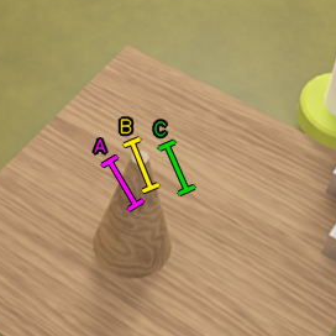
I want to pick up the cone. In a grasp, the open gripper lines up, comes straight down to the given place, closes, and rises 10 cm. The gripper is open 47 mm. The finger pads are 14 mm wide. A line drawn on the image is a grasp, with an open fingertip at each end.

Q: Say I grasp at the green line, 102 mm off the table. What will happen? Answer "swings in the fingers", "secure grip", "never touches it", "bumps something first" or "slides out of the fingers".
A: never touches it
